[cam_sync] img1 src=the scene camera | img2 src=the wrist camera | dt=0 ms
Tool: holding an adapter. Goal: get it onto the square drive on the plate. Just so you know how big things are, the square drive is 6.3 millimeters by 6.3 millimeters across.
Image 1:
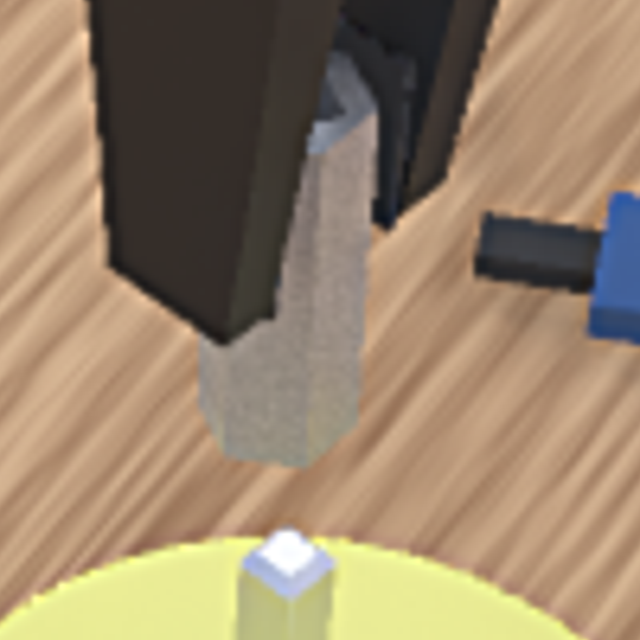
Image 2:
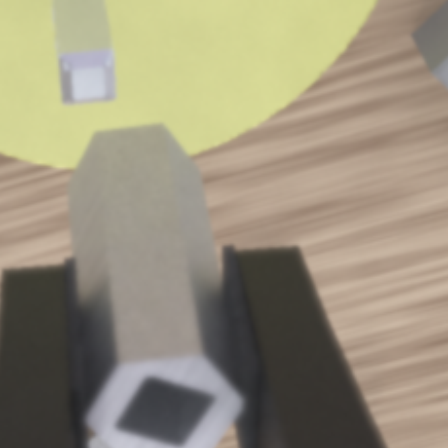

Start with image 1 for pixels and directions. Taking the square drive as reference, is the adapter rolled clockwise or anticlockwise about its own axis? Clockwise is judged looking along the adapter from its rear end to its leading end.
Clockwise

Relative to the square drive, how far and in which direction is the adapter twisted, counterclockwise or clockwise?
It's twisted 28° clockwise.

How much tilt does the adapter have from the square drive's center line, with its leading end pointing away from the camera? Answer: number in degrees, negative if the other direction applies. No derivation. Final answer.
-2

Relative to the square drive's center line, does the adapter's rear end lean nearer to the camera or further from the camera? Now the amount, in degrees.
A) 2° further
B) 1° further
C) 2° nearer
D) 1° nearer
A

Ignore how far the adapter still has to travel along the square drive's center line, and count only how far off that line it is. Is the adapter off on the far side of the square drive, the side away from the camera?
No

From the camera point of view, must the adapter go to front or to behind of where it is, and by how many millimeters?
To behind, 2.5 mm

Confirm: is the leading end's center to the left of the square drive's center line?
Yes

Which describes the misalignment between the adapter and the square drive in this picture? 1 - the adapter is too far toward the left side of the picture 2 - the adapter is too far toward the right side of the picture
1

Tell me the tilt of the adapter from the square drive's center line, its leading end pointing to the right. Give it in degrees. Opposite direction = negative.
1

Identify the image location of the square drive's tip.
[288, 552]

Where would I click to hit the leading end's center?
[277, 415]

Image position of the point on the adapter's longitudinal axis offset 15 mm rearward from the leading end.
[282, 286]

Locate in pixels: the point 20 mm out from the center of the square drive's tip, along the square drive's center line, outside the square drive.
[302, 399]

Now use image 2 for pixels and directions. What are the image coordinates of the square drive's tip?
[88, 83]

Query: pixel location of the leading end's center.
[132, 175]

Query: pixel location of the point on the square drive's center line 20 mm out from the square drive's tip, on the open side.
[101, 176]

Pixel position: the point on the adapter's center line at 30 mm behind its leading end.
[159, 371]

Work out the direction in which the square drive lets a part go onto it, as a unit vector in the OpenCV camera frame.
[-0.05, -0.70, 0.72]

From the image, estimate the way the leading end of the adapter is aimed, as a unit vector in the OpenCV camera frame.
[-0.03, -0.73, 0.68]

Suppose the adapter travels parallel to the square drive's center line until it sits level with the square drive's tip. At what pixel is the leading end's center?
[116, 80]

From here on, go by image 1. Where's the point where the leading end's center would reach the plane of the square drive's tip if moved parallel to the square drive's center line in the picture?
[264, 572]

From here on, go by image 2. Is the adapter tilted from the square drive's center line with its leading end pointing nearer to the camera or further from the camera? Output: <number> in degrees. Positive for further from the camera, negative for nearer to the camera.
-3
